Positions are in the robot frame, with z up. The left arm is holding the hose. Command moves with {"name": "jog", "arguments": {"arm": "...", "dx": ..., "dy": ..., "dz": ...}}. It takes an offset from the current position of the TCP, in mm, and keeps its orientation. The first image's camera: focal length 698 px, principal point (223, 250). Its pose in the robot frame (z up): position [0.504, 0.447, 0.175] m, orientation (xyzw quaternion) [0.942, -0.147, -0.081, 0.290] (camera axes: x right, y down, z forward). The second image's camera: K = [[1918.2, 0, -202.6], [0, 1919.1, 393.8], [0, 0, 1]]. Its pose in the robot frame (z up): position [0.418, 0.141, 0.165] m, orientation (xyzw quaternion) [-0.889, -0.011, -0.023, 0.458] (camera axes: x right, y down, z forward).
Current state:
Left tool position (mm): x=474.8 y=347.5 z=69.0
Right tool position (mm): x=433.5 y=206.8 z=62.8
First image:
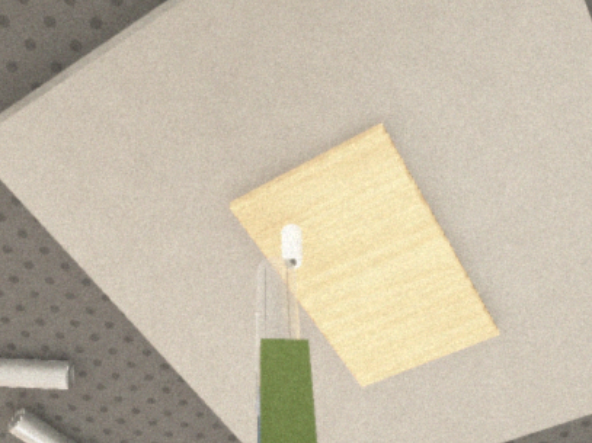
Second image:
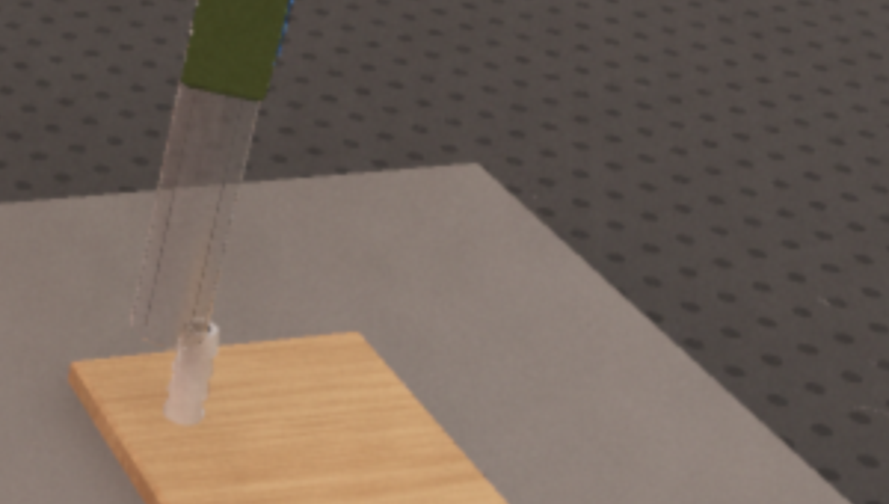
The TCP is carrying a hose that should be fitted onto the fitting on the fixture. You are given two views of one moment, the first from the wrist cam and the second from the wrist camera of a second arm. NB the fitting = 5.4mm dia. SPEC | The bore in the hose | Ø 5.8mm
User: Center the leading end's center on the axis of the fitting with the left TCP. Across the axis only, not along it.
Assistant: {"name": "jog", "arguments": {"arm": "left", "dx": 4.6, "dy": 1.2, "dz": 0.0}}
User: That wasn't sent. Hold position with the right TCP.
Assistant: {"name": "jog", "arguments": {"arm": "right", "dx": 0.0, "dy": 0.0, "dz": 0.0}}
